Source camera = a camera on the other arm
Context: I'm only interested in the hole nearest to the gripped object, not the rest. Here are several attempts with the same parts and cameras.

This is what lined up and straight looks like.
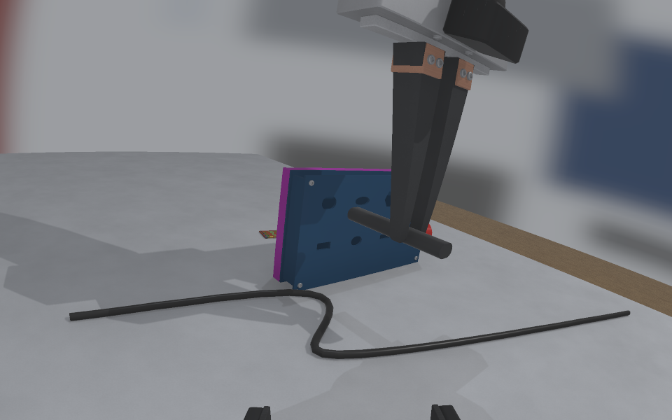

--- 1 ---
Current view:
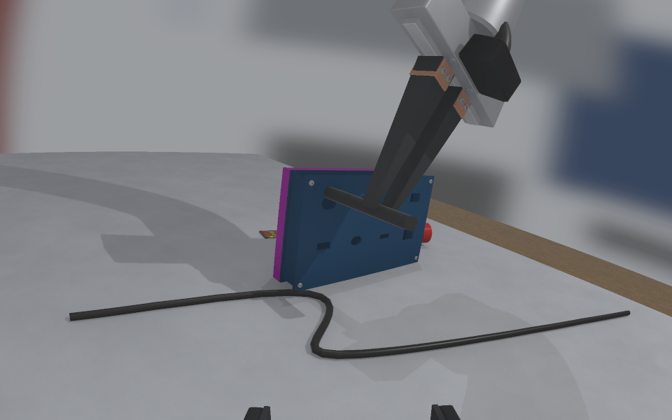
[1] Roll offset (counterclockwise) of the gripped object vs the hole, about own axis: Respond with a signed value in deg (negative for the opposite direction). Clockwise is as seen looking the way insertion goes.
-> -15
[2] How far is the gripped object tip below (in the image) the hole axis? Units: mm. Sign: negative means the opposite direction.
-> -7.5
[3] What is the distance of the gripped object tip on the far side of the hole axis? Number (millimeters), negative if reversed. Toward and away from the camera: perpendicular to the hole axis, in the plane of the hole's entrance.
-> -2.7
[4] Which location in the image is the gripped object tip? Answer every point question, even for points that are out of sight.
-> (330, 193)
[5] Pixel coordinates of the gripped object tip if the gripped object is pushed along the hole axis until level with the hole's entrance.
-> (330, 193)

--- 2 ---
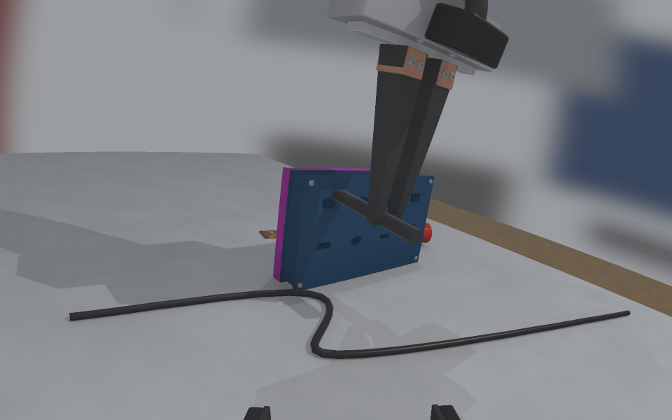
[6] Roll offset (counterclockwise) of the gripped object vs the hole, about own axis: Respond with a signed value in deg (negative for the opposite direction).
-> -8
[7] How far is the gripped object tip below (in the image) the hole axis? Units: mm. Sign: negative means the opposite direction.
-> -8.7
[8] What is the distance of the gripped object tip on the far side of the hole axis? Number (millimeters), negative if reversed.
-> +6.2
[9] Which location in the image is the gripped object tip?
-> (339, 195)
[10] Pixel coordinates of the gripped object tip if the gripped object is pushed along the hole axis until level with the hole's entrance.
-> (338, 194)

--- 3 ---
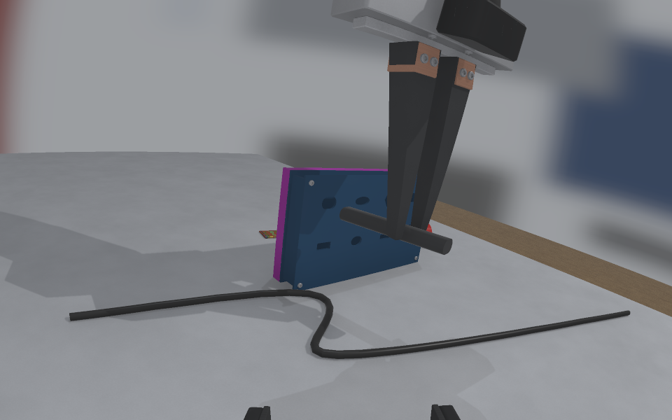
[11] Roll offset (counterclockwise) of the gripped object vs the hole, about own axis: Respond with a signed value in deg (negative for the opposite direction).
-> 0
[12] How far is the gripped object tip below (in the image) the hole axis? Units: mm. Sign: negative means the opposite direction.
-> +2.3
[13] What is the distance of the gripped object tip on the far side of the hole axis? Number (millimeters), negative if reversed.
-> -6.5
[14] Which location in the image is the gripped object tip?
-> (345, 213)
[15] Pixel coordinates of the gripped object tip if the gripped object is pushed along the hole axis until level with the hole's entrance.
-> (322, 203)

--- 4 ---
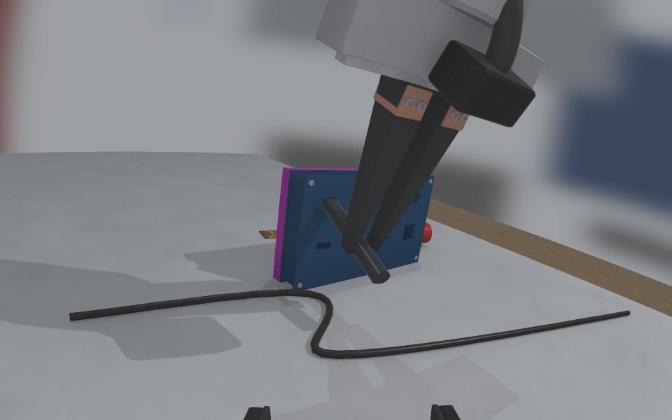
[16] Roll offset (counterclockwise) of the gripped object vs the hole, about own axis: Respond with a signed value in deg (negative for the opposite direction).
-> -8
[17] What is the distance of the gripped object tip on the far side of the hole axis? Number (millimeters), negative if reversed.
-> -3.5
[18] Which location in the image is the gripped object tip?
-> (330, 203)
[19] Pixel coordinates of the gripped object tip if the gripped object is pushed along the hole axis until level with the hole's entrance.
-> (326, 202)

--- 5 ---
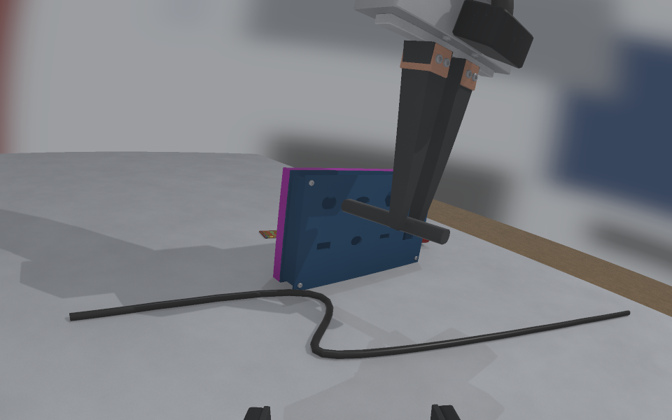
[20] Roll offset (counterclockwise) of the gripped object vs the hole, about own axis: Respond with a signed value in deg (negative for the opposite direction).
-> -2
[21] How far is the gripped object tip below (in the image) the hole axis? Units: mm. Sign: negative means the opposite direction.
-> -3.5
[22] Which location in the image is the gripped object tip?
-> (347, 205)
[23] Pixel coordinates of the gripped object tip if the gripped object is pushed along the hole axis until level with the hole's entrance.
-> (330, 198)

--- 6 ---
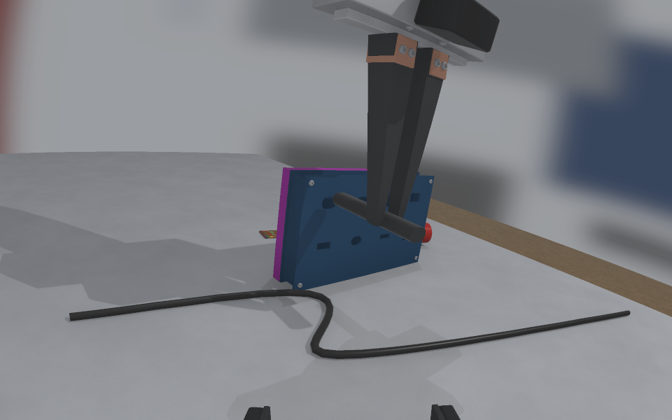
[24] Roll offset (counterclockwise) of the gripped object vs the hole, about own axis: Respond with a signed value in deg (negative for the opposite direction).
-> 0
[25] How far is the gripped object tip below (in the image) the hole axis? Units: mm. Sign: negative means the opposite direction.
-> -6.2
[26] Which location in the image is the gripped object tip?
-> (340, 198)
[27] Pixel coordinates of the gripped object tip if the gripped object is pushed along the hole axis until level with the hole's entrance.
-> (330, 195)

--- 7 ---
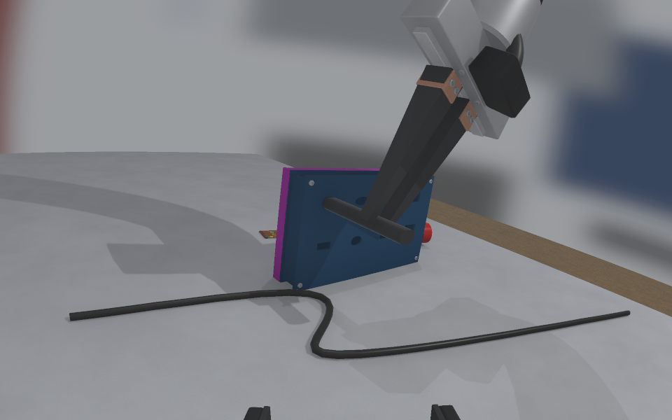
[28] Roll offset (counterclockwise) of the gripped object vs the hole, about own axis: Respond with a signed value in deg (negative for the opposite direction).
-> 0
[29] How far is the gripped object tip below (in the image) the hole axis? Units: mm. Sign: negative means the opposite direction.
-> -0.1
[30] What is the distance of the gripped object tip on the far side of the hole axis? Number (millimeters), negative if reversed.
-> -1.9
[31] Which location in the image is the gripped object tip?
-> (330, 203)
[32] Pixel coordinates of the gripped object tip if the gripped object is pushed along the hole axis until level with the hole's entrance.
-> (327, 202)
